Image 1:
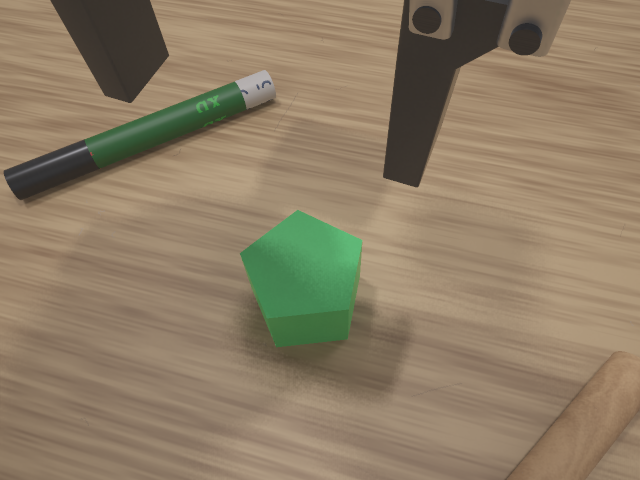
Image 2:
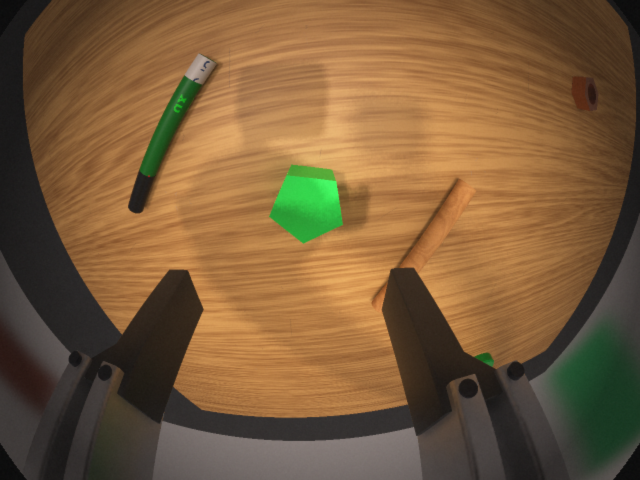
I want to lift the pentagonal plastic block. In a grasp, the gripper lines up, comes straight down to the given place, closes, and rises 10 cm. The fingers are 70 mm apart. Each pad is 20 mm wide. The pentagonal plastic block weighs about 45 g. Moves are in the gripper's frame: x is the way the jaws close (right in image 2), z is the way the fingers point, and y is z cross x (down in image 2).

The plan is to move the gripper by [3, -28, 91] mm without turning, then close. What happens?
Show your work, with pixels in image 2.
Open fingertips: [249, 161] and [356, 159]
Their height above the table: 20 mm
Way in: clear.
The fingers overlap it by 13 mm from their tips.
They meet a corner or a slope.
That's too steep for friction to hold.
Answer: It slips out as the fingers close.
